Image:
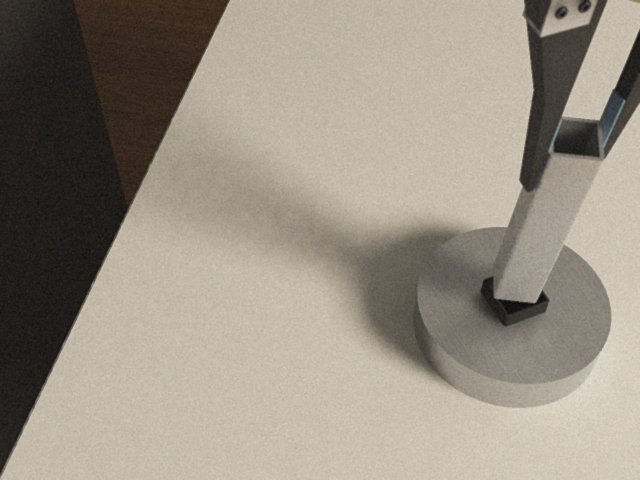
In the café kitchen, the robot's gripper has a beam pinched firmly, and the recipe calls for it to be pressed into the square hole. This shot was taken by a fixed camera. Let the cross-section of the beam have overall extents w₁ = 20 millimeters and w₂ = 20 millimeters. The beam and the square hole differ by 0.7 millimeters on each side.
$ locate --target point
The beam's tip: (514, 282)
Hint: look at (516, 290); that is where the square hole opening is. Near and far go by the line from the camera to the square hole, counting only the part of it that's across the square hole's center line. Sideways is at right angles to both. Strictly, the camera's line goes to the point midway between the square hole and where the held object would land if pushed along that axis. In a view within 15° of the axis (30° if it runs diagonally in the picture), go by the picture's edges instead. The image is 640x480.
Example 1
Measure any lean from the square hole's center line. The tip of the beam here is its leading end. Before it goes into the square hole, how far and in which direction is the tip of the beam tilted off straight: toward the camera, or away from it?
5° away from the camera

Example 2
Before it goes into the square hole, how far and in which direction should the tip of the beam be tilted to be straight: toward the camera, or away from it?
5° toward the camera

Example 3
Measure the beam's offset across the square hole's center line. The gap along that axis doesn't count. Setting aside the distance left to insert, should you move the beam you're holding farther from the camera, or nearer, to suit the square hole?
Farther

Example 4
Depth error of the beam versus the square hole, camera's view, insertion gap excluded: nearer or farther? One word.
nearer

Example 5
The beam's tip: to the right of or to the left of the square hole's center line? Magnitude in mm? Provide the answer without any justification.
left, 1.6 mm

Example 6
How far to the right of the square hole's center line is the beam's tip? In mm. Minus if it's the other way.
-1.6

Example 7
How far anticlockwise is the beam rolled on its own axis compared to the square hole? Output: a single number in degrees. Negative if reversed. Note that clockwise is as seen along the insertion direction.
-30

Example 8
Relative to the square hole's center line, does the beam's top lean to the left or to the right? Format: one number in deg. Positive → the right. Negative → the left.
3

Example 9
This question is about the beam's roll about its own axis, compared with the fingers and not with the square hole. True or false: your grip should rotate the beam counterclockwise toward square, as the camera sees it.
True

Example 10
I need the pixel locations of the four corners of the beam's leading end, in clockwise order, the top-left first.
(493, 262), (535, 267), (536, 303), (493, 298)

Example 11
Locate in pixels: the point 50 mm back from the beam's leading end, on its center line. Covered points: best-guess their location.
(540, 221)

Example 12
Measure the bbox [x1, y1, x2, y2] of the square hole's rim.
[485, 267, 547, 314]

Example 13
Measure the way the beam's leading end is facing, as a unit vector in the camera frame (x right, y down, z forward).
[-0.02, 0.56, 0.83]

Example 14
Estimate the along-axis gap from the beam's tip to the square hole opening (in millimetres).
8.1 mm

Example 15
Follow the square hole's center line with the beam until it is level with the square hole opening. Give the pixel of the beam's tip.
(511, 292)
